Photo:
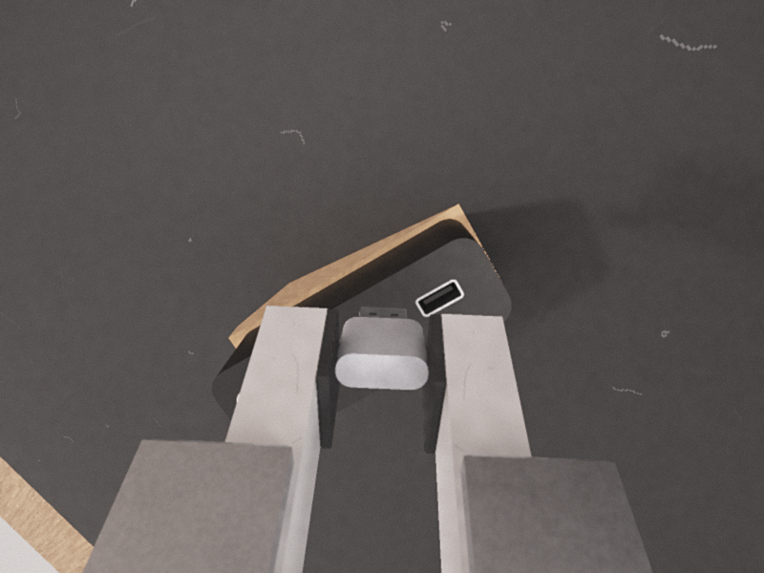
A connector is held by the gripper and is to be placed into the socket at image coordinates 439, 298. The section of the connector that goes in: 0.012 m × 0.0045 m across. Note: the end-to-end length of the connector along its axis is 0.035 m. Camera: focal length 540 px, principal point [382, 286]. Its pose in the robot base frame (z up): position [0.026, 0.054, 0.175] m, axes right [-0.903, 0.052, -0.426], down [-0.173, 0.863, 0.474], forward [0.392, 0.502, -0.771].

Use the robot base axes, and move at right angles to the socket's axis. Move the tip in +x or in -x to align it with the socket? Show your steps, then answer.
Move right ≈ 16.2 mm, along [-0.89, -0.10, -0.45]
Move away from the camera ≈ 5.2 mm, along [-0.20, 0.96, 0.18]
x: 16.2 × -0.89 + 5.2 × -0.2 = -15.5 mm
Answer: -x

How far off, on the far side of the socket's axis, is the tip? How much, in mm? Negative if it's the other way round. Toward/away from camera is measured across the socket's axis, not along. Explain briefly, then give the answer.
Tip at [383, 315], socket at [439, 298]
Gap along the axis ≈ 24.0 mm
Pushed straight in, it lands at [384, 289]
Its miss has a component of 16.4 px towards the camera
Scale that way ≈ 3.17 px/mm
Offset = 16.4 / 3.17 = 5.2 mm
Answer: -5.2

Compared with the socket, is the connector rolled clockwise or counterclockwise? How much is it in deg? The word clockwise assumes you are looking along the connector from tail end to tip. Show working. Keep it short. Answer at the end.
Across its tip, its midline runs from [360, 314] to [406, 316]
Matched to the socket, that would run from [363, 326] to [403, 304]
So it's rolled about 33° clockwise
Answer: 33° clockwise

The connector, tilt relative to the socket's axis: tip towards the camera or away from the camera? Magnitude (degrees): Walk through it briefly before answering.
Tip at [383, 315]
30 mm back along its center line: [382, 362]
If it were straight, that would be at [382, 362]
The difference has a component of 0.0 px towards the camera
At about 4.51 px/mm, that's 0.0 / 4.51 = 0.0 mm
Its tail end leans asin(0.0 / 30) = 0° that way
Answer: 0°

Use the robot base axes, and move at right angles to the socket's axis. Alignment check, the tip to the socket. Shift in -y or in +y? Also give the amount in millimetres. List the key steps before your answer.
Move right ≈ 16.2 mm, along [-0.89, -0.10, -0.45]
Move away from the camera ≈ 5.2 mm, along [-0.20, 0.96, 0.18]
y: 16.2 × -0.1 + 5.2 × 0.96 = 3.4 mm
Answer: 3.4 mm +y

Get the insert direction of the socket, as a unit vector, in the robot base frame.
[0.41, 0.25, -0.88]

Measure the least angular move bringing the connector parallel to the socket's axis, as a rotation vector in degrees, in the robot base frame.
[0, 0, 0]

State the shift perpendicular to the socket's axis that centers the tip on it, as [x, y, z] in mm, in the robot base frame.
[-15.4, 3.4, -6.4]
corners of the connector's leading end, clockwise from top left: [360, 306], [407, 308], [406, 324], [359, 322]
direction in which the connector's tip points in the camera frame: [0.01, -0.27, 0.96]
